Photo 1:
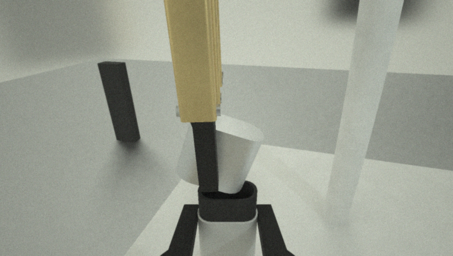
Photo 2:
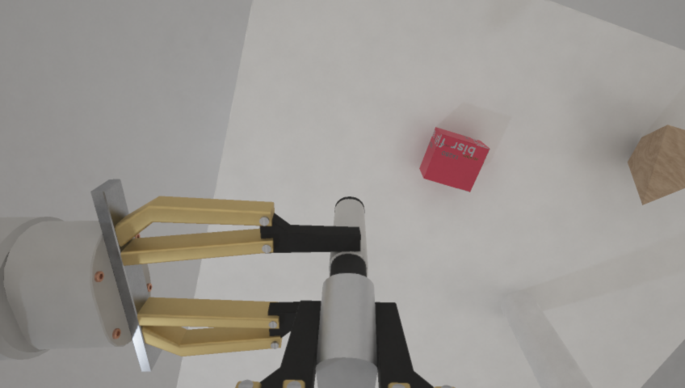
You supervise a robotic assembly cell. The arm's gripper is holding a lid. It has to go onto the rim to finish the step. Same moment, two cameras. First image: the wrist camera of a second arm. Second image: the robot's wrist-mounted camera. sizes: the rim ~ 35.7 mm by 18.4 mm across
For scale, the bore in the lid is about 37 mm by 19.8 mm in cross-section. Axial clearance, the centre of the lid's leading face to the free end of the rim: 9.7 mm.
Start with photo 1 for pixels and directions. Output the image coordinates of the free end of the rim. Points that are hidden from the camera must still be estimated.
(227, 189)

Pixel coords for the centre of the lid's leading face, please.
(209, 176)

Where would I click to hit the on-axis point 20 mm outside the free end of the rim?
(227, 161)

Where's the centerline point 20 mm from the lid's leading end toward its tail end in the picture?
(220, 147)

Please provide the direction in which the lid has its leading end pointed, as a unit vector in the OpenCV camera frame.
[-0.32, 0.86, 0.39]

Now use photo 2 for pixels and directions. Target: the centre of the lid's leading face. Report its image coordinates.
(348, 299)

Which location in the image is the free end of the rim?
(347, 303)

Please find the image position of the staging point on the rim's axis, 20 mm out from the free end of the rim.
(347, 334)

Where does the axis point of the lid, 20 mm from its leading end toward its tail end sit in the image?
(347, 342)

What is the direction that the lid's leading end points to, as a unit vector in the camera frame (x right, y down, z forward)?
[0.03, -0.66, 0.75]

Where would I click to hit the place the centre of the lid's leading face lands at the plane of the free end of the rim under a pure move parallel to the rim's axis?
(348, 285)

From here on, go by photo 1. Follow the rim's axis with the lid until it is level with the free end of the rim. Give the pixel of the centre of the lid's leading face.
(210, 189)

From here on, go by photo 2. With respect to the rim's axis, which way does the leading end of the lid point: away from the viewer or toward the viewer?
toward

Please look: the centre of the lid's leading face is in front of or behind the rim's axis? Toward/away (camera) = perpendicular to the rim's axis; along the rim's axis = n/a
in front

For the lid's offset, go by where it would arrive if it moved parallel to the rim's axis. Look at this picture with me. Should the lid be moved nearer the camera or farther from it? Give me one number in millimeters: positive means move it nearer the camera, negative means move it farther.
-10.5 mm

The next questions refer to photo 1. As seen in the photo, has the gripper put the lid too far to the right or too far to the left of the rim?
It has put it too far to the left.
